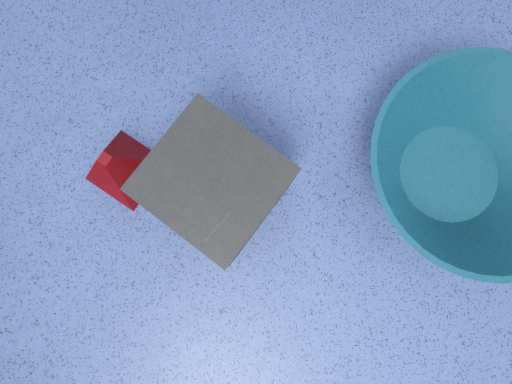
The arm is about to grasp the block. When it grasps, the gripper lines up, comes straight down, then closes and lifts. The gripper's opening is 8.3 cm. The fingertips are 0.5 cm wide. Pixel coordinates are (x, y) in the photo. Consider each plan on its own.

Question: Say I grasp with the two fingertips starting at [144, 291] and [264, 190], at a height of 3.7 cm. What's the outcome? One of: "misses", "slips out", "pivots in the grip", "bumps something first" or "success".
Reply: bumps something first

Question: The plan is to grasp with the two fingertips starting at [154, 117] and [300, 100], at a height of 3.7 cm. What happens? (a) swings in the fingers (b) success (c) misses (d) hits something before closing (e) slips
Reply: e

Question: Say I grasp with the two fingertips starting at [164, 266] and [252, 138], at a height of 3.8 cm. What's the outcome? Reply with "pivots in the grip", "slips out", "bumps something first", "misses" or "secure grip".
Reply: secure grip

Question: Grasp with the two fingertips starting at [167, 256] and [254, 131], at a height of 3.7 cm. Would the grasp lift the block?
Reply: Yes

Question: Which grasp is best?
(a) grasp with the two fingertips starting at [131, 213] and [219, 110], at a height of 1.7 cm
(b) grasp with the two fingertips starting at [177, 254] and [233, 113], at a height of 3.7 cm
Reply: (b)

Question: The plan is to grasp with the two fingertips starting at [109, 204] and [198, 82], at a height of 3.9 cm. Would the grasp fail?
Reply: Yes

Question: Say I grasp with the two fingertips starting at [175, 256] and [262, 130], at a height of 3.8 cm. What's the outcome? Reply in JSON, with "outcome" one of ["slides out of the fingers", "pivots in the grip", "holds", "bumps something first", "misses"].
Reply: {"outcome": "holds"}

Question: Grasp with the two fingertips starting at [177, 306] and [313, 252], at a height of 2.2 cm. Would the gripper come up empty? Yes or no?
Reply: Yes

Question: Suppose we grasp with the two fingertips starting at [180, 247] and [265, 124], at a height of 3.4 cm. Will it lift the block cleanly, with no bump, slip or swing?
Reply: Yes.

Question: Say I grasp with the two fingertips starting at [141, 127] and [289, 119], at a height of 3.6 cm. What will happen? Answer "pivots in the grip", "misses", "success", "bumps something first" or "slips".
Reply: slips

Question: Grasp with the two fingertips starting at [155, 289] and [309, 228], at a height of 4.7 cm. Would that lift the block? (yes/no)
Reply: no

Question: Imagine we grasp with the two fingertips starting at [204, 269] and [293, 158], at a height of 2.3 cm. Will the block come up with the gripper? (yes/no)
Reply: yes
